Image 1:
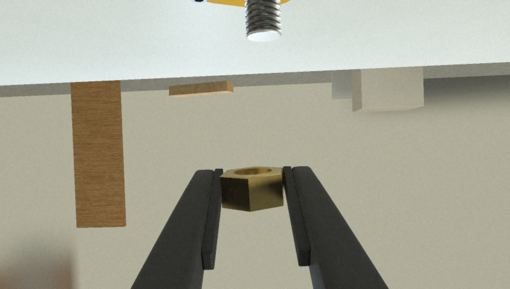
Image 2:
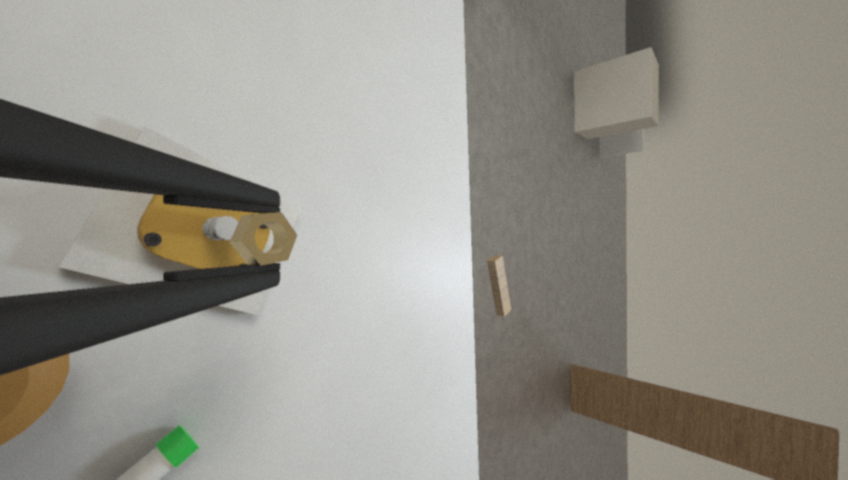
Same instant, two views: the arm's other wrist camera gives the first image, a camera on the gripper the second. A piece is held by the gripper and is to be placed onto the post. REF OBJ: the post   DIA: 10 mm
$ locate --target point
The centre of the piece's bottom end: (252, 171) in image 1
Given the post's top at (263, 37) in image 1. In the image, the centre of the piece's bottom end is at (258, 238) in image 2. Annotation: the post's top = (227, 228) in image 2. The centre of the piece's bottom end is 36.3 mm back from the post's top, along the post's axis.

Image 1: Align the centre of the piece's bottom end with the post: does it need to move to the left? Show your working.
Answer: Leading end at (252, 171), post at (263, 37)
Gap along the axis ≈ 36.3 mm
Pushed straight on, it lands at (247, 35)
Its miss has a component of 16.0 px to the left
Scale that way ≈ 3.71 px/mm
Offset = 16.0 / 3.71 = 4.3 mm
Answer: no
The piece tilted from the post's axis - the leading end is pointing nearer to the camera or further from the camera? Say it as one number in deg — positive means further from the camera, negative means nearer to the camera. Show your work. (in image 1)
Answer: Leading end at (252, 171)
10 mm back along its center line: (254, 207)
If it were straight, that would be at (253, 208)
The difference has a component of 0.6 px further from the camera
At about 0.67 px/mm, that's 0.6 / 0.67 = 0.9 mm
Its rear end leans asin(0.9 / 10) = 5° that way, so its leading end points nearer to the camera
Answer: -5
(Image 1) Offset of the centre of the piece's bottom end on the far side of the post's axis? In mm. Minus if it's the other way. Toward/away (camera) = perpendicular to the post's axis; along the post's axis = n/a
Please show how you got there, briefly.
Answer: Image 1: leading end at (252, 171), post at (263, 37)
Image 2: leading end at (258, 238), post at (227, 228)
Let g be the gap along the axis, d the offset away from image 1's camera, and s the offset to the right in image 1
s ≈ -4.3 mm
In image 1 it looks 34.3 mm out along the axis: 0.96 g + 0.28 d + 0.01 s = 34.3
In image 2 it looks 8.5 mm out along the axis: 0.3 g + 0.95 d + 0.06 s = 8.5
Solving: g = 36.4 mm, d = -2.3 mm
Answer: -2.3
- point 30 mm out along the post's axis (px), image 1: (267, 147)
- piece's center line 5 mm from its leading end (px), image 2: (266, 238)
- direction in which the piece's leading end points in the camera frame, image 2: [-0.80, 0.02, 0.60]
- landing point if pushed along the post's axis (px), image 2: (221, 238)
